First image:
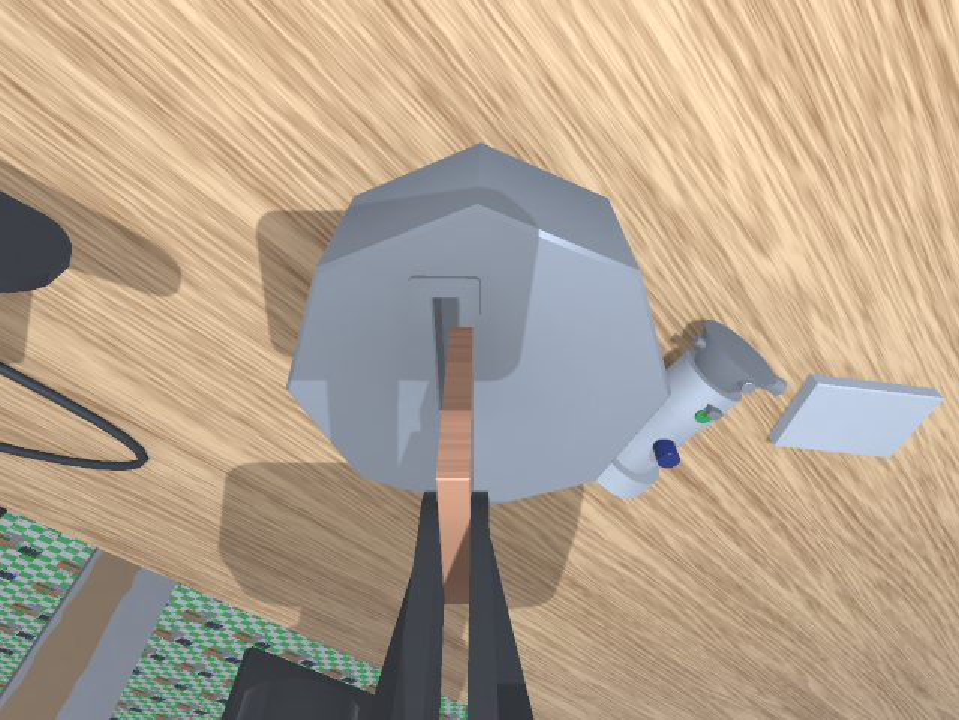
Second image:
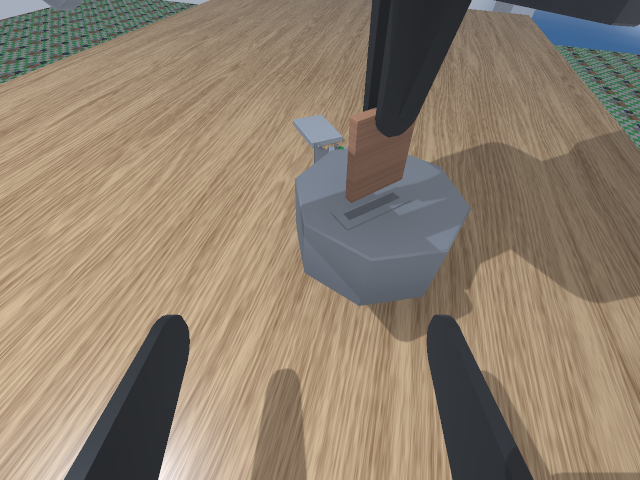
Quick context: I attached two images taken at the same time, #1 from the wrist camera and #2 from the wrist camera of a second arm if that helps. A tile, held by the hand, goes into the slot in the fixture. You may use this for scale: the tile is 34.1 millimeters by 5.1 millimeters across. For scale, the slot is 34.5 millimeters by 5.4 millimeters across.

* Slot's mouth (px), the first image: (447, 359)
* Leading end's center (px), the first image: (462, 388)
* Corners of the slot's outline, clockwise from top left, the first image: (432, 298), (457, 298), (460, 411), (439, 410)
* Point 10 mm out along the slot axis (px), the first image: (444, 386)
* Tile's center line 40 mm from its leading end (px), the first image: (456, 532)
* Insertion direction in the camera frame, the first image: [0.02, -0.62, 0.78]
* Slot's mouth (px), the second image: (372, 204)
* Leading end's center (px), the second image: (374, 188)
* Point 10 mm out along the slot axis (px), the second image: (375, 190)
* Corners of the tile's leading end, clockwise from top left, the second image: (345, 197), (395, 174), (401, 179), (351, 203)
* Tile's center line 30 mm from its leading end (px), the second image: (382, 136)
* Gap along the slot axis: 7.2 mm
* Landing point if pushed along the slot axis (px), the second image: (372, 198)
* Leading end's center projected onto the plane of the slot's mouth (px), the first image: (463, 369)
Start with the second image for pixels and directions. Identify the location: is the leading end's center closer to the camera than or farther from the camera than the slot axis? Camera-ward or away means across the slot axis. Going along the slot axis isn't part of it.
Farther
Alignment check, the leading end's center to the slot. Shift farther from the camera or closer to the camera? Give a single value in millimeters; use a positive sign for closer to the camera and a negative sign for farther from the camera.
4.7
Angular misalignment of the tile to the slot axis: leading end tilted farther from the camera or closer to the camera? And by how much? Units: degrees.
Farther, 2°
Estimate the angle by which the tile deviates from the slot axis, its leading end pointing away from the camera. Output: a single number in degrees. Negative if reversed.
2
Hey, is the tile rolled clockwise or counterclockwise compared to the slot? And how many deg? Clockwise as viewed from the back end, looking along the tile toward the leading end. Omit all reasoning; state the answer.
0°
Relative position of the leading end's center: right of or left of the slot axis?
Left
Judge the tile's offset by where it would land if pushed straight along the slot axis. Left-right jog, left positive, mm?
-0.9 mm
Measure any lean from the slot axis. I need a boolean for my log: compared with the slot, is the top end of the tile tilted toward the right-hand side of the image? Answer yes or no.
no
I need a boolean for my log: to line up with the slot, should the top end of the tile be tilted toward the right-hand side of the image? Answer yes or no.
yes
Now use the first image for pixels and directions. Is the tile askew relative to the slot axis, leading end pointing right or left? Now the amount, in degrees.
Left, 1°
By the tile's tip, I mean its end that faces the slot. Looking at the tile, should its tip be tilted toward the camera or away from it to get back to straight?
toward
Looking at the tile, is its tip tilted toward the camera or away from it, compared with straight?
away
